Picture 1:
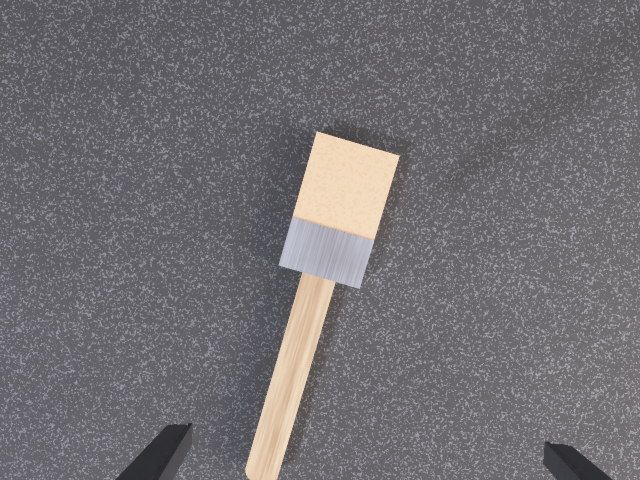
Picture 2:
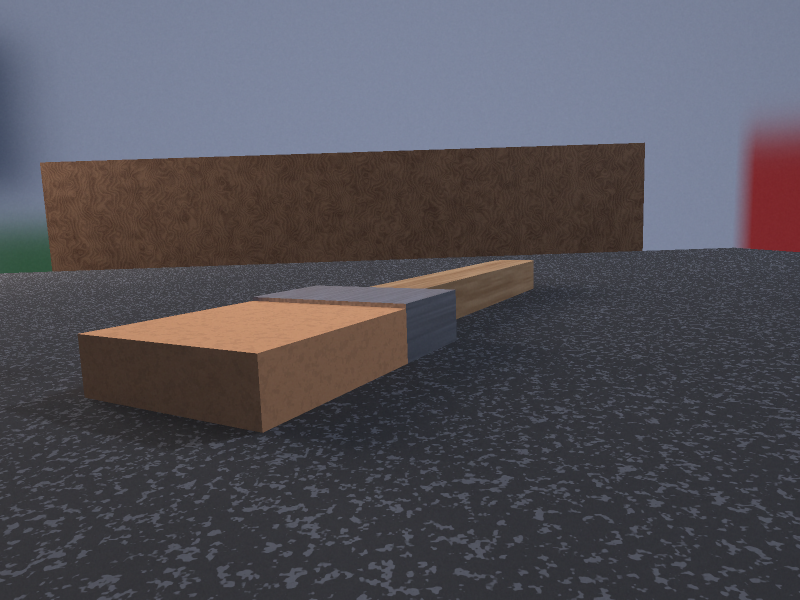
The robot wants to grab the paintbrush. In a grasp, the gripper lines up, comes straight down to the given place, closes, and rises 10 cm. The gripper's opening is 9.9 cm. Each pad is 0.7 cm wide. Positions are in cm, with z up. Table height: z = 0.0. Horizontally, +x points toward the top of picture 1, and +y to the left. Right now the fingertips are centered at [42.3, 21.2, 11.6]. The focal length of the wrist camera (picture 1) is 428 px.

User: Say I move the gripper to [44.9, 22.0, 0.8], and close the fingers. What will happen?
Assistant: It's held firmly, and lifts cleanly.
